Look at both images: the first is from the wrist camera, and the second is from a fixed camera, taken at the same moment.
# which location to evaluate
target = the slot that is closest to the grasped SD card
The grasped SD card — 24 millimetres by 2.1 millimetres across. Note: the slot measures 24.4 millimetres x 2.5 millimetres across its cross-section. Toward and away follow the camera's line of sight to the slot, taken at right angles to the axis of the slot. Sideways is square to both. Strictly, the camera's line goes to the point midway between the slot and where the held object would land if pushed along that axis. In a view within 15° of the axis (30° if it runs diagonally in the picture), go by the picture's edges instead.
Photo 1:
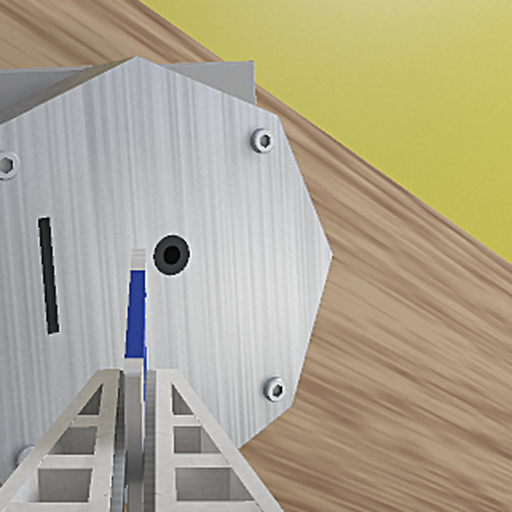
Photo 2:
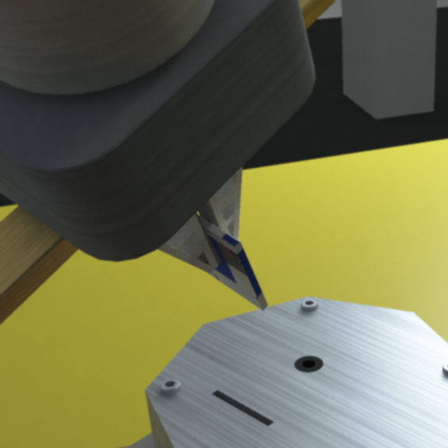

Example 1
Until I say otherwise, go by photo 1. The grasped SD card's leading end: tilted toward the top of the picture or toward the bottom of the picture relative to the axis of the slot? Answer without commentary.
Up
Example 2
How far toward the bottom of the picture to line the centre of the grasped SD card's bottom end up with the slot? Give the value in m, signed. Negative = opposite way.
+0.001
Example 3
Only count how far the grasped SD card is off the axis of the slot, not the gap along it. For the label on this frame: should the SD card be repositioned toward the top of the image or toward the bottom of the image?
Bottom
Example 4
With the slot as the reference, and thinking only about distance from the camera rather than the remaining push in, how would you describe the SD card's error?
Further from the camera than the target
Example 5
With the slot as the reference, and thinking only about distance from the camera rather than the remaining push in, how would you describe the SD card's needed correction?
Closer to the camera
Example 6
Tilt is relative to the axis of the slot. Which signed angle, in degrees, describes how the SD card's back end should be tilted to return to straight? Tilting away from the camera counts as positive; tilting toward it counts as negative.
+14°
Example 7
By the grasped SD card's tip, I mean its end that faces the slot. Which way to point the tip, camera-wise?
Toward the camera.
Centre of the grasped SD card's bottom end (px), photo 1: [140, 317]
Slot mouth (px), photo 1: [48, 276]
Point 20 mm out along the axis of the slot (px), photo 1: [83, 295]
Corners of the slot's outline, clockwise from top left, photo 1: [37, 218], [49, 216], [59, 332], [47, 334]
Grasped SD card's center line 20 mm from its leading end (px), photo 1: [137, 397]
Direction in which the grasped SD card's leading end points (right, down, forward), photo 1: [0.00, -0.34, 0.94]
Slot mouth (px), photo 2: [242, 407]
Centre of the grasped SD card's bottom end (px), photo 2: [233, 286]
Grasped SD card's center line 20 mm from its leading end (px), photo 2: [214, 247]
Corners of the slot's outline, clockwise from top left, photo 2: [211, 393], [217, 389], [274, 421], [268, 426]
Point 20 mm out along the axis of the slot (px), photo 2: [236, 351]
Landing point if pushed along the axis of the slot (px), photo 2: [244, 404]
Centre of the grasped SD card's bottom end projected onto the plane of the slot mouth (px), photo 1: [55, 272]
